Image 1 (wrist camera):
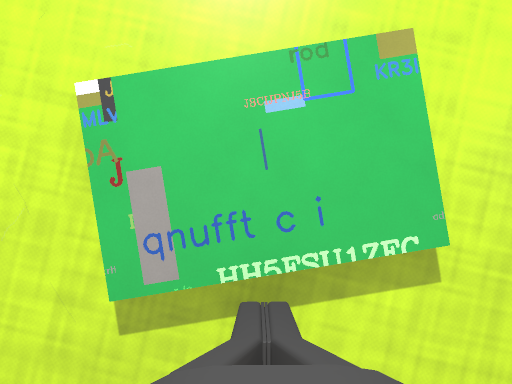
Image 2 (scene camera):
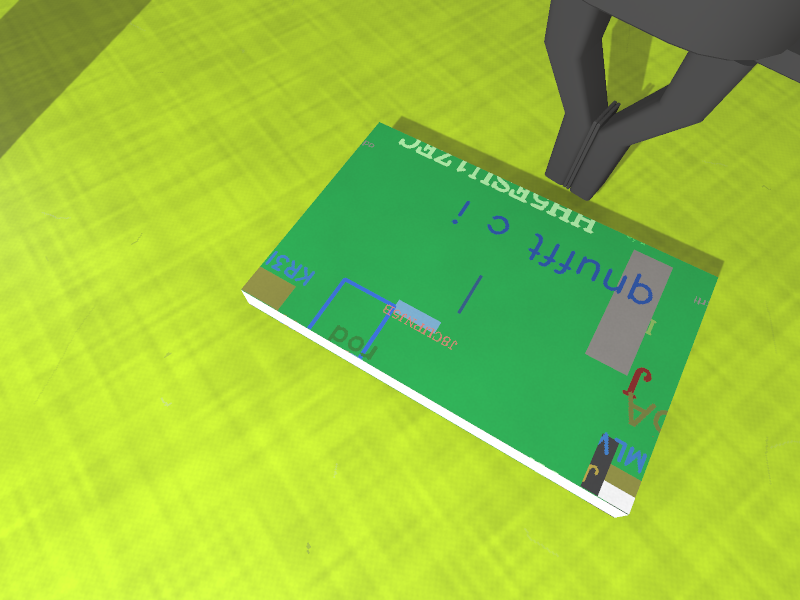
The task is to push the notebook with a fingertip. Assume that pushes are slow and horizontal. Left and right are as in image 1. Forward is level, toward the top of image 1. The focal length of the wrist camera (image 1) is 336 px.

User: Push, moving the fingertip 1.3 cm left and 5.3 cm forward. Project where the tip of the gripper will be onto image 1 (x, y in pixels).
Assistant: [233, 196]

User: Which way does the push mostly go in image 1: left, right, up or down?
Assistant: up

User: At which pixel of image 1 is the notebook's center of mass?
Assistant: [261, 165]

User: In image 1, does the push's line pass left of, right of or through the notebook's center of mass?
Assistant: Left of it

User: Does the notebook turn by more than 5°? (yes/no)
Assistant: yes

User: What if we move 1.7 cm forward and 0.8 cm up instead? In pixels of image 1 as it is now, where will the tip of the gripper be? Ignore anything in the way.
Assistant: [263, 283]

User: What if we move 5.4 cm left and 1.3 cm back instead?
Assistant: [138, 349]

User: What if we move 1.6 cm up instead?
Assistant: [265, 334]

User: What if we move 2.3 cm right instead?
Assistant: [316, 319]

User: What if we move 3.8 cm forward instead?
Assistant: [264, 232]
